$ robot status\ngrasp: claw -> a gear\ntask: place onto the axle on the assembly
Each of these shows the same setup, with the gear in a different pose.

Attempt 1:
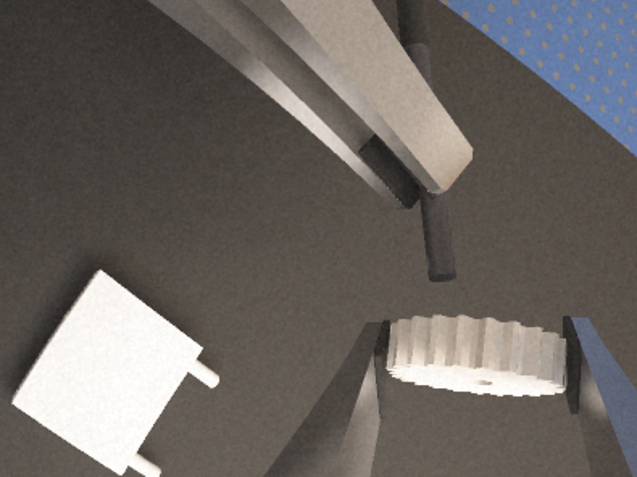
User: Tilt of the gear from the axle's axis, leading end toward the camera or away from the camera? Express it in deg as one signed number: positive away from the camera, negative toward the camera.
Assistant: 0
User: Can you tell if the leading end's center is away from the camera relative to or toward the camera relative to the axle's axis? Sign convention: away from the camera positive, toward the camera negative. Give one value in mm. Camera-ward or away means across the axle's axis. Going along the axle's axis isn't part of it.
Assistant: 2

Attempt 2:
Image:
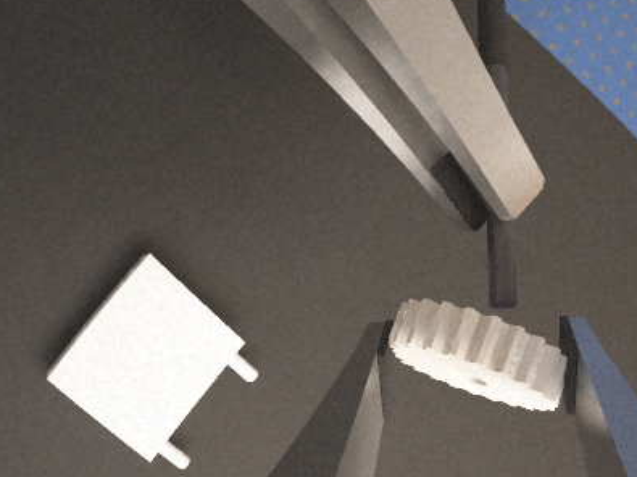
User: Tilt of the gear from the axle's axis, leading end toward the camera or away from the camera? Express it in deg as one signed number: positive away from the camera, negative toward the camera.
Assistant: 2

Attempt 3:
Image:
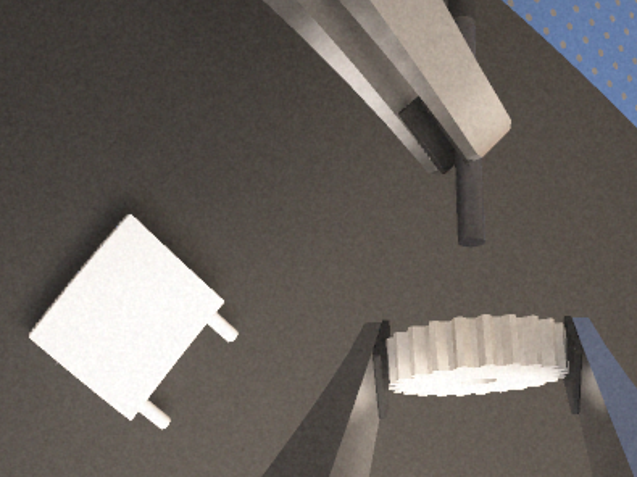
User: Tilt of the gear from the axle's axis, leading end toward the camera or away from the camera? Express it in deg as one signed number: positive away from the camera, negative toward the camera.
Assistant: 0
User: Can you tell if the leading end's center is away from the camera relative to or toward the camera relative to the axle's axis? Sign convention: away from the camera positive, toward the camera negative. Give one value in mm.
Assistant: 2
